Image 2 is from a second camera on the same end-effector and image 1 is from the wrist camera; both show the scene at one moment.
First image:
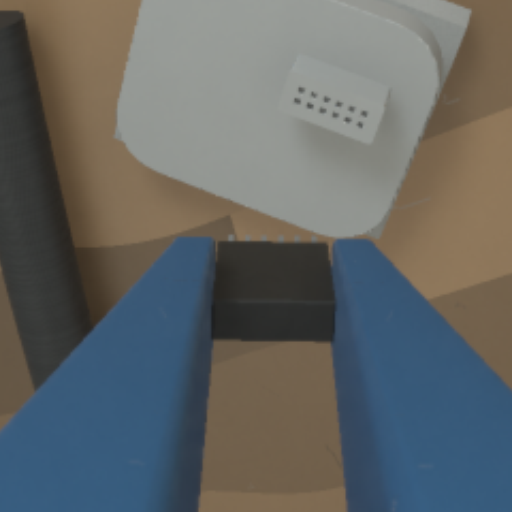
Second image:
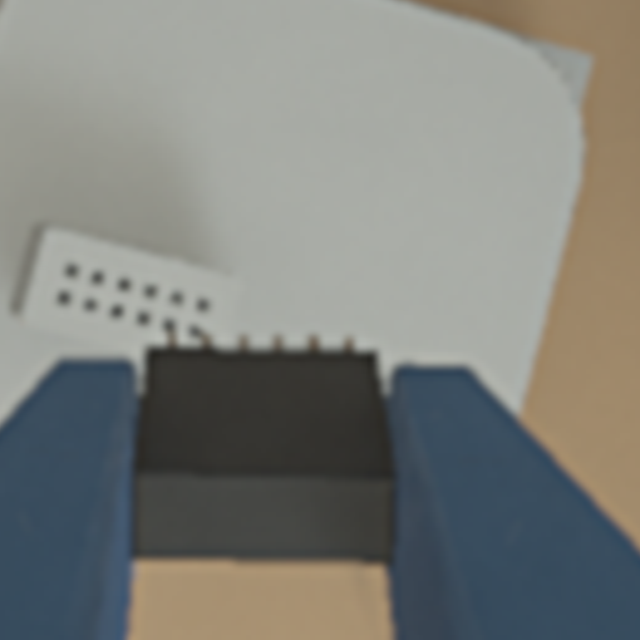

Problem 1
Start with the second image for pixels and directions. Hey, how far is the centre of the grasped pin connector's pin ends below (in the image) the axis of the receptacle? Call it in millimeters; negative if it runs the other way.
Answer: -0.8
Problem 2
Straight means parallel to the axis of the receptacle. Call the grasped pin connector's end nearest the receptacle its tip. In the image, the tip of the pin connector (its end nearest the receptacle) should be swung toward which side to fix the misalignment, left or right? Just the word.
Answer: left
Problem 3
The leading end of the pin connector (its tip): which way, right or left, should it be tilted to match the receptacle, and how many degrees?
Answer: Left, 13.9°
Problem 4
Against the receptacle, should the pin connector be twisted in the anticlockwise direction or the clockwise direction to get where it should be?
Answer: clockwise
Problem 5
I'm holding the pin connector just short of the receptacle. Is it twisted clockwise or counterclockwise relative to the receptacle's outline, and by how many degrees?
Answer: Counterclockwise, 16.5 degrees.
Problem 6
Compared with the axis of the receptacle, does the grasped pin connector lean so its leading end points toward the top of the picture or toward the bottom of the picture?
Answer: up
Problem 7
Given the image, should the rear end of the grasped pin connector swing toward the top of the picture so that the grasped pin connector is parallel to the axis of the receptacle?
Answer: yes
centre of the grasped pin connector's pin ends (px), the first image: [272, 245]
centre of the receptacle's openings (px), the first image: [330, 108]
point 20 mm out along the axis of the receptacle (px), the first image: [308, 160]
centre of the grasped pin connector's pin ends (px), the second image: [260, 356]
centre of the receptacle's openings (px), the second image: [133, 301]
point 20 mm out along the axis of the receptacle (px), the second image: [182, 326]
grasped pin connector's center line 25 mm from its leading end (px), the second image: [262, 503]
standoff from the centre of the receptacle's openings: 45.0 mm
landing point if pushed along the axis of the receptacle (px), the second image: [135, 292]
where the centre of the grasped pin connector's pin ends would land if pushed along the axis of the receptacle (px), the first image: [330, 111]
